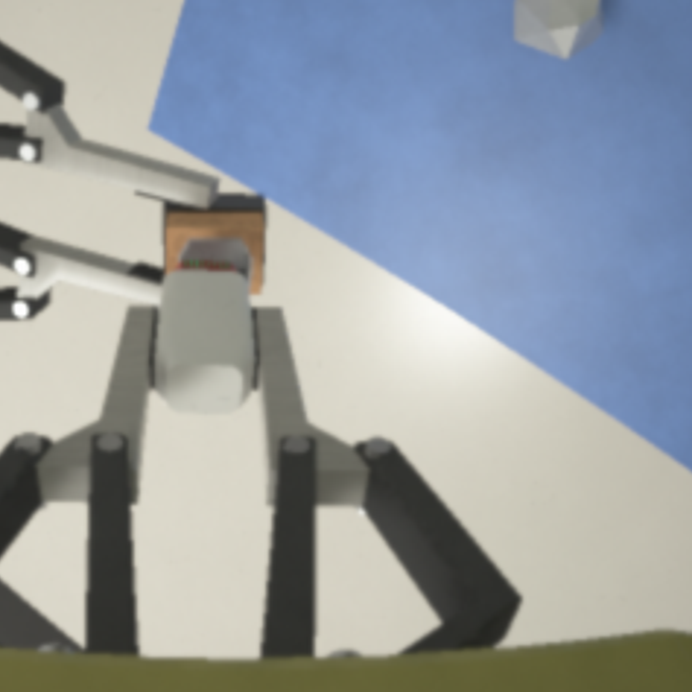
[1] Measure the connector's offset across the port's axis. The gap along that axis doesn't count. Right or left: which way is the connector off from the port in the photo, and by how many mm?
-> Left, 3 mm

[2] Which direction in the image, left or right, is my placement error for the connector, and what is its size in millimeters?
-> Left, 3 mm

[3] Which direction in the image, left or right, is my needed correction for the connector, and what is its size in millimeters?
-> Right, 3 mm

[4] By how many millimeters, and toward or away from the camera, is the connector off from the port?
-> 2 mm away from the camera.

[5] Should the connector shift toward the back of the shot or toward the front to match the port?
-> Toward the front

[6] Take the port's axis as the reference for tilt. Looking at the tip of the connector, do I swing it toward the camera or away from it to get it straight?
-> Away
